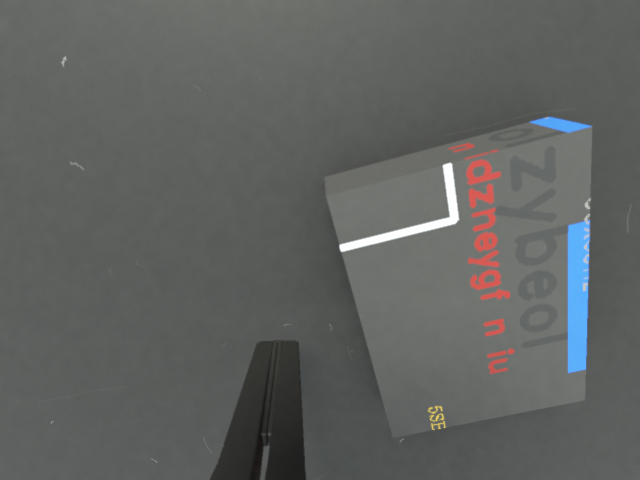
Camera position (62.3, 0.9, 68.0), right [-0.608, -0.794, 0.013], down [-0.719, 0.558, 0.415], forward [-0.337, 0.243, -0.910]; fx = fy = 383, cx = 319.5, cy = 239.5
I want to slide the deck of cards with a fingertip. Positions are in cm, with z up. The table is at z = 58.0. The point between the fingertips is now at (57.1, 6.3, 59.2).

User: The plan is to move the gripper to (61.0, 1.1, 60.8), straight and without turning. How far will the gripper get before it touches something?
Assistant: All the way
